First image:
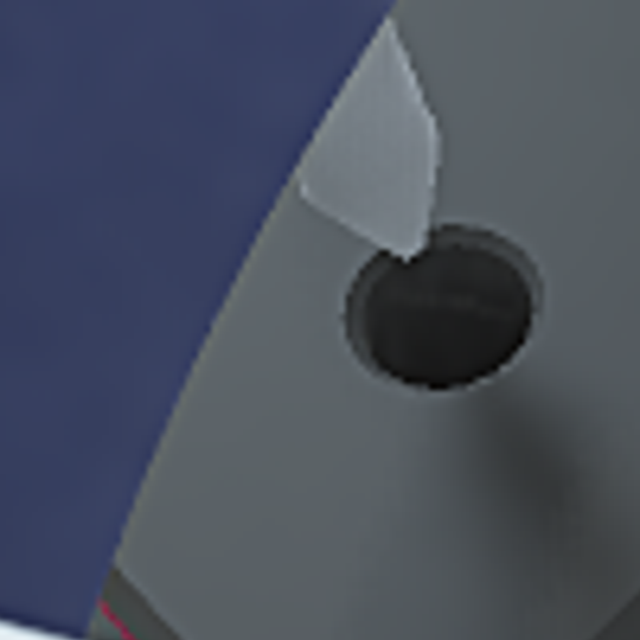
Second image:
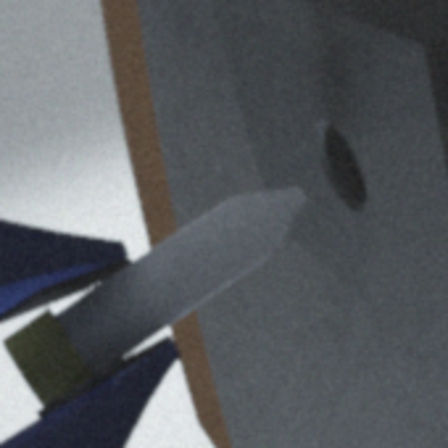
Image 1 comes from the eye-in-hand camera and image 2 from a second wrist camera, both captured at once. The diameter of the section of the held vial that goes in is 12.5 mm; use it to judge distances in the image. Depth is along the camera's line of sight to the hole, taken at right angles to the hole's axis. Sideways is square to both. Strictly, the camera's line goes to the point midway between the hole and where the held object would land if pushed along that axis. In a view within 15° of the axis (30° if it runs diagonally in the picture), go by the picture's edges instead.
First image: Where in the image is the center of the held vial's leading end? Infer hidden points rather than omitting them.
(408, 243)

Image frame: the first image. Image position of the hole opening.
(443, 306)

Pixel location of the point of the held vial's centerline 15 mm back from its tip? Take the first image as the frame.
(354, 128)

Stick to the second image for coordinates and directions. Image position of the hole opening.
(339, 167)

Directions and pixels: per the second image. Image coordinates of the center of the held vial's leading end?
(301, 194)

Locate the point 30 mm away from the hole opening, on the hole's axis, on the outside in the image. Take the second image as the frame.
(195, 238)

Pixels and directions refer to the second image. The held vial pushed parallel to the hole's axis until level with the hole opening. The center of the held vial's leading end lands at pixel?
(343, 173)

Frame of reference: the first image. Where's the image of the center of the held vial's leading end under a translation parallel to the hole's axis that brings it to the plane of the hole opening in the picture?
(429, 305)

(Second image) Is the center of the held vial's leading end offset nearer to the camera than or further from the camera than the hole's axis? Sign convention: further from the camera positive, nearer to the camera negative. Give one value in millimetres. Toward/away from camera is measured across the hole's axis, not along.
0

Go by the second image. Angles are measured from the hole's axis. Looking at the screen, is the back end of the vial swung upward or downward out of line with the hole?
downward

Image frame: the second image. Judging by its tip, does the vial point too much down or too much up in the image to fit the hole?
up

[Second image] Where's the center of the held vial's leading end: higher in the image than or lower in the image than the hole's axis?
Lower

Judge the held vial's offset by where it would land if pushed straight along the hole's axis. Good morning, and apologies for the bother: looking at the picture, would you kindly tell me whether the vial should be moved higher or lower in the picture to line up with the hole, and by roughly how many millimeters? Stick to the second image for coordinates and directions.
Higher, by 1 mm
